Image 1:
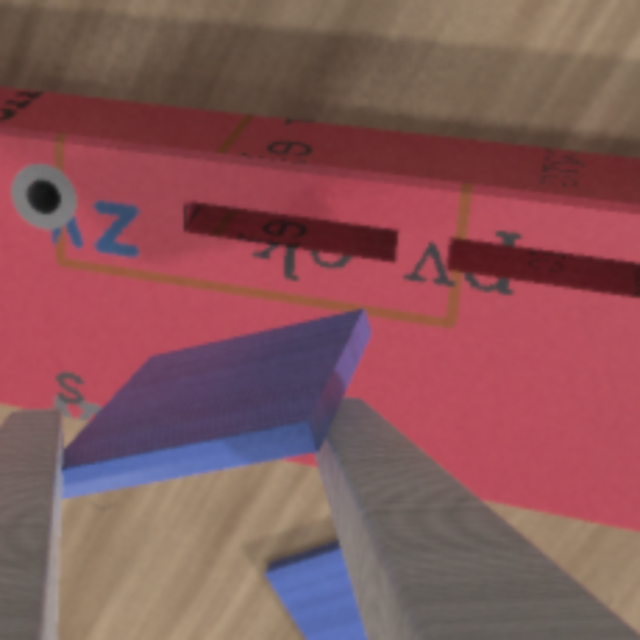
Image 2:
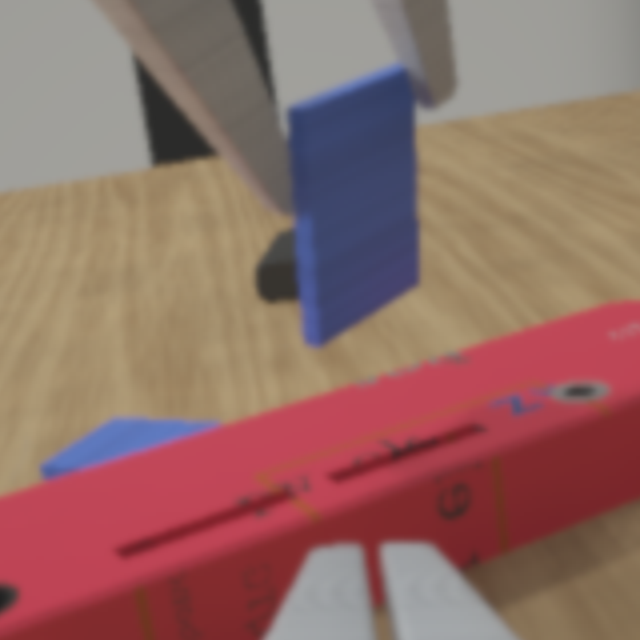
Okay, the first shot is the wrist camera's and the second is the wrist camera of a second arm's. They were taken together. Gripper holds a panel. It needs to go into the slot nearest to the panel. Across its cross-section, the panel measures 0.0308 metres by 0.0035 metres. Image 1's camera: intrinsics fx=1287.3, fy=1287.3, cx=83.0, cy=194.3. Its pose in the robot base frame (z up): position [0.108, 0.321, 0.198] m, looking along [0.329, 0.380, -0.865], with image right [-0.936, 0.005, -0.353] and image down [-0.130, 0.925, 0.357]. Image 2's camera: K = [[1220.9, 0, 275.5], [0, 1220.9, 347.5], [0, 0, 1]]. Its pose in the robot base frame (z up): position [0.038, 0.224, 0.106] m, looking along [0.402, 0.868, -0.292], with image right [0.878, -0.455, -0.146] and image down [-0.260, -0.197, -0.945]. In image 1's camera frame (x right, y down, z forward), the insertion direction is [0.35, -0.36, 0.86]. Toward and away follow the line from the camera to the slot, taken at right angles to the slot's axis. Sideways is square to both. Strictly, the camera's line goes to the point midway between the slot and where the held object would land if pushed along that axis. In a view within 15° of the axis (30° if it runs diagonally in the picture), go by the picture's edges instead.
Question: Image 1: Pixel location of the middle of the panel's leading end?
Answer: [257, 344]
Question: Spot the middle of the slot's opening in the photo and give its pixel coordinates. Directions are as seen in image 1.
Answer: [287, 231]
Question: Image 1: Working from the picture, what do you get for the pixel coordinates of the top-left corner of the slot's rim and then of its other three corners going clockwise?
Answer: [184, 200], [398, 230], [395, 263], [183, 232]
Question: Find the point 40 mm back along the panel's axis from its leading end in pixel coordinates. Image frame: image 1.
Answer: [177, 458]
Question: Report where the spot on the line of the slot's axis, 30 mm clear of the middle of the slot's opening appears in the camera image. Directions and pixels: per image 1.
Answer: [238, 318]
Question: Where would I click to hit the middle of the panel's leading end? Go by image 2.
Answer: [364, 313]
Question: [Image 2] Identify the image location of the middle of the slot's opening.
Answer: [407, 452]
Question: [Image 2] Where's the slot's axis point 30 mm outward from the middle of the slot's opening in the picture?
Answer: [388, 292]
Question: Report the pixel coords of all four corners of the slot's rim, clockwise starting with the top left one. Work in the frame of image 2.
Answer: [322, 475], [472, 422], [490, 430], [337, 484]
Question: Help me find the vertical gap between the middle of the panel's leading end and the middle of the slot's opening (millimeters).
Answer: 25.5 mm
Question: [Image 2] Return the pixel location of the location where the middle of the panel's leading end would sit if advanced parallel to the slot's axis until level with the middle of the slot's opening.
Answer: [382, 446]
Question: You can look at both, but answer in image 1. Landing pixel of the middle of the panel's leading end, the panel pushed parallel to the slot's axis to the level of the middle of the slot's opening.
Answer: [297, 267]
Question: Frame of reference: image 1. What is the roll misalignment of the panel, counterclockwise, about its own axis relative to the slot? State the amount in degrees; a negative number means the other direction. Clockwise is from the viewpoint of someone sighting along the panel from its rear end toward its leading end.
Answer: 22.3
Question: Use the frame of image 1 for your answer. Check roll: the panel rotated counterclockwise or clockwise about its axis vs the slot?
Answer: counterclockwise
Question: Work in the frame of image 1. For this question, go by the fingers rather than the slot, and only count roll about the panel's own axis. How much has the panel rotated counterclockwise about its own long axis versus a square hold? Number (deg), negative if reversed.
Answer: 16.2
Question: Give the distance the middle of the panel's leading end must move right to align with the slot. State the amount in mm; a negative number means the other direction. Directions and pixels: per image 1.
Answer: -3.9
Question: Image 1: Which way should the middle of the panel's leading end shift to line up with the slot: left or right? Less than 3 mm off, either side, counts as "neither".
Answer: left
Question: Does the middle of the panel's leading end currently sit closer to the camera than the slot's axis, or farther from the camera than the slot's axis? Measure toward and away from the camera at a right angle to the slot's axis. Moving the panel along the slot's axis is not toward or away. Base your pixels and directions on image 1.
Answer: farther
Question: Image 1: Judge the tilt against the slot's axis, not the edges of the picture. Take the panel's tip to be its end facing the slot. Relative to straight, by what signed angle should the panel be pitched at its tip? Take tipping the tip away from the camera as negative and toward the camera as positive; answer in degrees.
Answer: +9.2°
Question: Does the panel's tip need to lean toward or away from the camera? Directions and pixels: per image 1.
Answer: It needs to lean toward the camera.
